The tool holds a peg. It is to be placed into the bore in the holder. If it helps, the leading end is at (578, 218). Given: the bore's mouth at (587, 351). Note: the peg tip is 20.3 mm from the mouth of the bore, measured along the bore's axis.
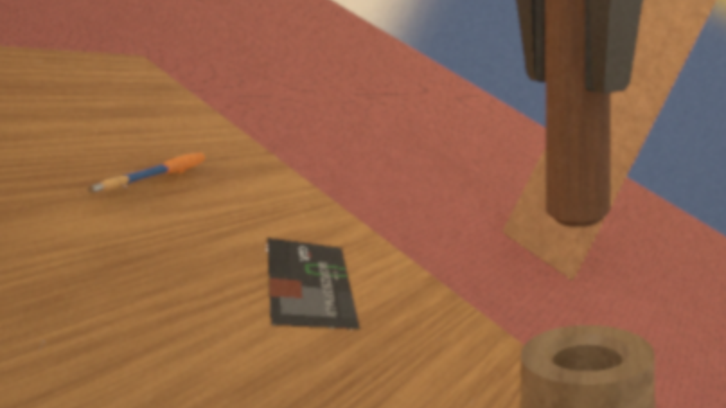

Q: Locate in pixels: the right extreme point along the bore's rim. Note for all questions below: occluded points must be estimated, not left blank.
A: (622, 351)
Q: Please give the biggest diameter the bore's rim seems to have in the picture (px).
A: 70
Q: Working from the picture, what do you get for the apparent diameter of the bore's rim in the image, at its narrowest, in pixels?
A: 31
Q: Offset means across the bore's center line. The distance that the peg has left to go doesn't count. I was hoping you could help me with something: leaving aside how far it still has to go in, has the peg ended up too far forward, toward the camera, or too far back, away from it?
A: forward
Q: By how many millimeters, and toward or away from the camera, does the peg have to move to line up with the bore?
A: 1.4 mm away from the camera.
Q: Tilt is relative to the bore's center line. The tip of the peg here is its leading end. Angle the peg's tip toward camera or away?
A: toward
